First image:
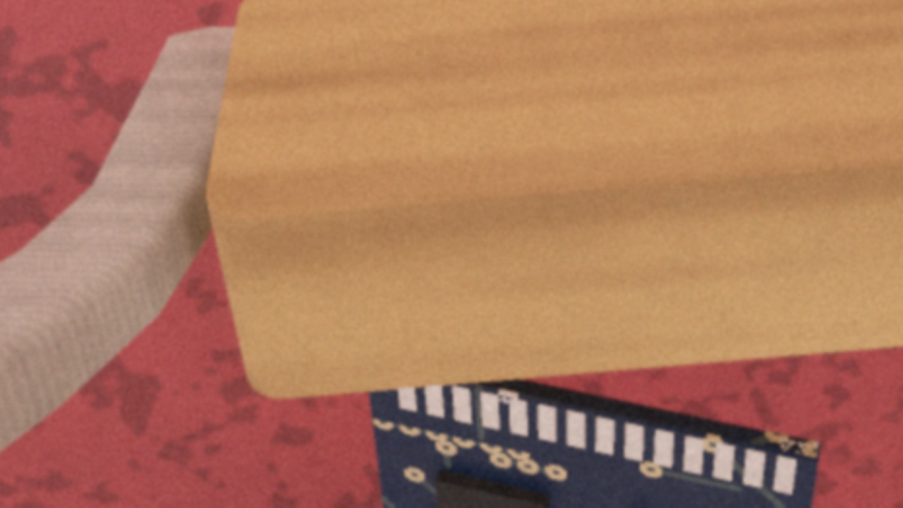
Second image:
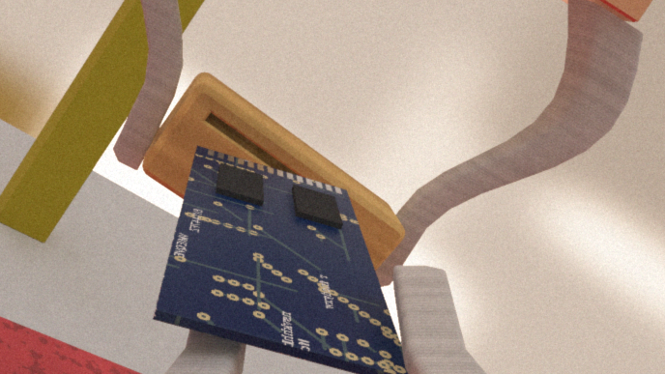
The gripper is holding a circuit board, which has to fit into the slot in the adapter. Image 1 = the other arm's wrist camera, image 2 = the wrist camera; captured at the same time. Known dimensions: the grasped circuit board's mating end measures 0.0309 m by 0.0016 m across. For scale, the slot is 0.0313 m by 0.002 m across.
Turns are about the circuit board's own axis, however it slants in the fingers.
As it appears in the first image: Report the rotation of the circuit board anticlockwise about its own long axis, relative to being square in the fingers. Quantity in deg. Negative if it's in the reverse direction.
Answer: 20
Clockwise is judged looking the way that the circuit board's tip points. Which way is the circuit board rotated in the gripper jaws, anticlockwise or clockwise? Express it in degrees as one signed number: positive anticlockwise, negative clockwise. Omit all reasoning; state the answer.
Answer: -20
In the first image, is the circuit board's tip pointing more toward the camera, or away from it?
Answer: Toward
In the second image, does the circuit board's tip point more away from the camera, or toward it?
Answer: Away
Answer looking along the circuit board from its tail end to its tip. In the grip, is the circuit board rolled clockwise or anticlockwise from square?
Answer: Clockwise
